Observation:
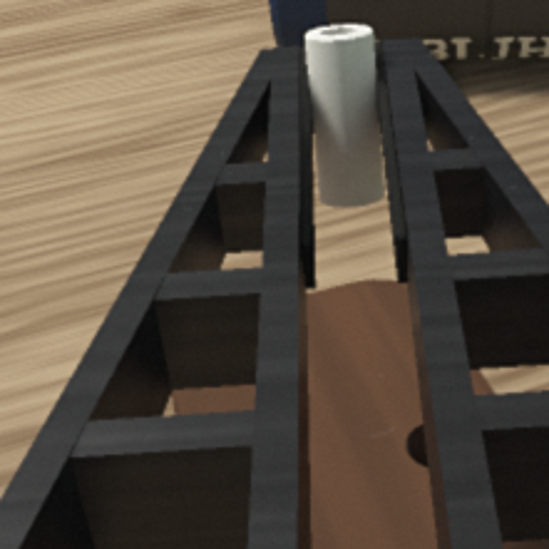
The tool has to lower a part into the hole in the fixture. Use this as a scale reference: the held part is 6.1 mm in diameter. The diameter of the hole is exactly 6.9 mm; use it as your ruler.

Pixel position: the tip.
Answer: (352, 196)
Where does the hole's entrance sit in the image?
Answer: (437, 444)
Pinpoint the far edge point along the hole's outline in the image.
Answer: (435, 421)
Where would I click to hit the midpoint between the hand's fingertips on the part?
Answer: (341, 64)
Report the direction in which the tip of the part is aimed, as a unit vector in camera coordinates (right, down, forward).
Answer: [0.08, 0.97, 0.22]
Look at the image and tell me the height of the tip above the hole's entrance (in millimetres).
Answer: 33.7 mm
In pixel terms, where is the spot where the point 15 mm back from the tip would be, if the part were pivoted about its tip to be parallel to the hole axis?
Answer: (343, 49)
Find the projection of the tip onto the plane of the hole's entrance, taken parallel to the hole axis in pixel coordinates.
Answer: (369, 465)
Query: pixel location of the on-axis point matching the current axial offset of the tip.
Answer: (430, 177)
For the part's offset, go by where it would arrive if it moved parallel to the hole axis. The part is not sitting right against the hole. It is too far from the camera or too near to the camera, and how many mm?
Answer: Too near to the camera, by 2.7 mm.
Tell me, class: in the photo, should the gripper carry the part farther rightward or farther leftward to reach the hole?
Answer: It should carry it farther rightward.
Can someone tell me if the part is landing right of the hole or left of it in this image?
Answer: It's landing left of it.
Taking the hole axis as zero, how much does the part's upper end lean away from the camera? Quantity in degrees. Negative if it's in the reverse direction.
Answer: 14
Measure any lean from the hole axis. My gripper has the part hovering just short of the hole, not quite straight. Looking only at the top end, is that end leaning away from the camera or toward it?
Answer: Away from the camera.
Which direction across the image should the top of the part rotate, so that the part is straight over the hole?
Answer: Right
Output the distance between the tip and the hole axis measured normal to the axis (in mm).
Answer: 7.9 mm
